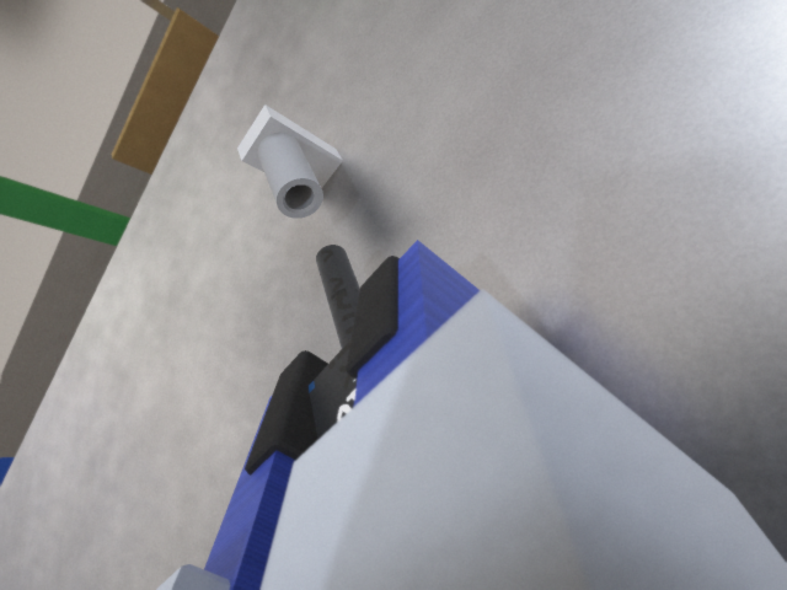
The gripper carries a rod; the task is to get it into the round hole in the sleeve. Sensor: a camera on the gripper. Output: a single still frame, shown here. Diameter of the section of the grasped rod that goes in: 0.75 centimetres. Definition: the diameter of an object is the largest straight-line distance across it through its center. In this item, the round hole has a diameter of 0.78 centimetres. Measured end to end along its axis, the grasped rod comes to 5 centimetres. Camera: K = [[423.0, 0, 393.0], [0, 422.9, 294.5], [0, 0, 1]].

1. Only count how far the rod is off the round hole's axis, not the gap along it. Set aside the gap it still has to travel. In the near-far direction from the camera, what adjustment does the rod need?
Move it nearer the camera.

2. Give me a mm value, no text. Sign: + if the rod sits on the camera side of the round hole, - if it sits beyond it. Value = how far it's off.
-2.5

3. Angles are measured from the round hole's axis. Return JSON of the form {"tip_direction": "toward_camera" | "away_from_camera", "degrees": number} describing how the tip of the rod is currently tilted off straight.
{"tip_direction": "away_from_camera", "degrees": 10}

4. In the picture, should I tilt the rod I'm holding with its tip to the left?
Yes

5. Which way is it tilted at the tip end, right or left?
right

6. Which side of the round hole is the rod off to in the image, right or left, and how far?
Right, 1.0 mm

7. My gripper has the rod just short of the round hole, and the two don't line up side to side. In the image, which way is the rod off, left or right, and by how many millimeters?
Right, 1.0 mm

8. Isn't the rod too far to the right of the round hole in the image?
Yes
